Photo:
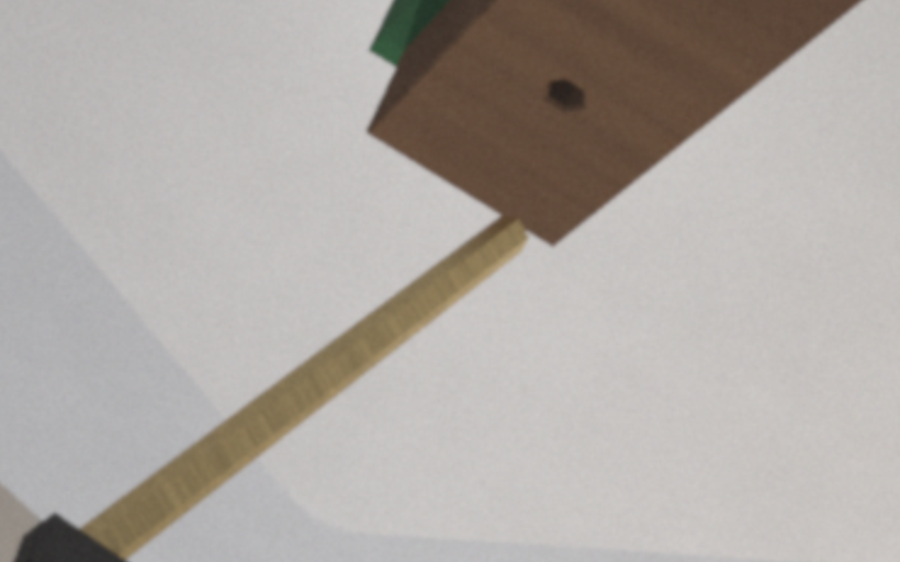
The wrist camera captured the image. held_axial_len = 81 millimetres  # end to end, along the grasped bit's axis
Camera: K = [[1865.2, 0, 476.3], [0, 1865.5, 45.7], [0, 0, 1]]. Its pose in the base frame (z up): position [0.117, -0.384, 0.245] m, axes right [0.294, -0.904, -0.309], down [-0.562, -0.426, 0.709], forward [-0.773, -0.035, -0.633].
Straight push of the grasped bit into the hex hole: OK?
Not yet. Tilt the grasped bit's tail end 21° right and 17° away from the camera, pivoting on its tip. Twist it 13° counterclockwise, as seen from its tail end. Shift the grasped bit 1 mm away from the camera. Then push it straight in.

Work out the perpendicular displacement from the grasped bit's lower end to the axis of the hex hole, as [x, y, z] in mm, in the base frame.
[-1.0, 0.0, 0.0]

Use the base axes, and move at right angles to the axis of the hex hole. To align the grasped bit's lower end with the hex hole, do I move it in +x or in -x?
-x

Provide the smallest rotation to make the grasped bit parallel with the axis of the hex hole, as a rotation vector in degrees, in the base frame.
[23, -13, 0]

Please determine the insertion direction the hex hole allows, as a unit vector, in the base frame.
[0.00, 0.00, -1.00]

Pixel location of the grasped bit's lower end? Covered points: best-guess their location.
[512, 232]

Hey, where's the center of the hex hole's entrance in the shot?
[564, 95]

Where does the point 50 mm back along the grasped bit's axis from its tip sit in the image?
[194, 474]

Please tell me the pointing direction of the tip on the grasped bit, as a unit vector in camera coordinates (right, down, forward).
[0.56, -0.34, 0.75]

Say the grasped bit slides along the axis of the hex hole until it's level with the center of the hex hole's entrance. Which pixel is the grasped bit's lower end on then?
[567, 90]
